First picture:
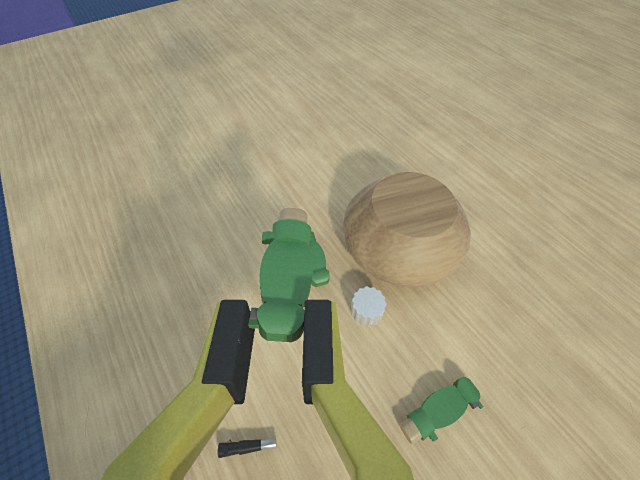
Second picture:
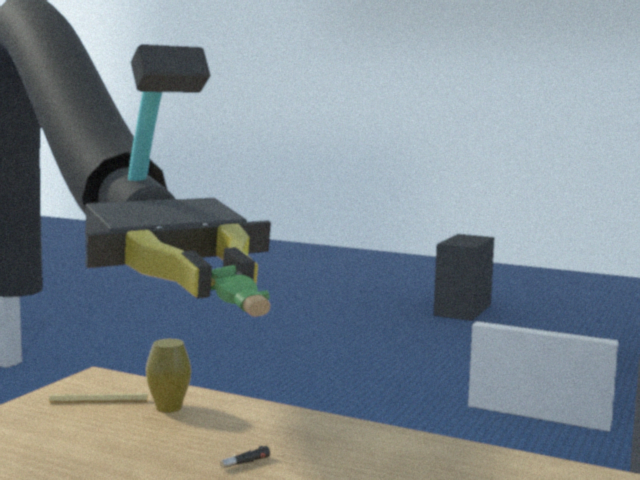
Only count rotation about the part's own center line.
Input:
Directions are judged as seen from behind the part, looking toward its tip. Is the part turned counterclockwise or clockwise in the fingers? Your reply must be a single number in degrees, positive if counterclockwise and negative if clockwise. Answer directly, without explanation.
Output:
-5
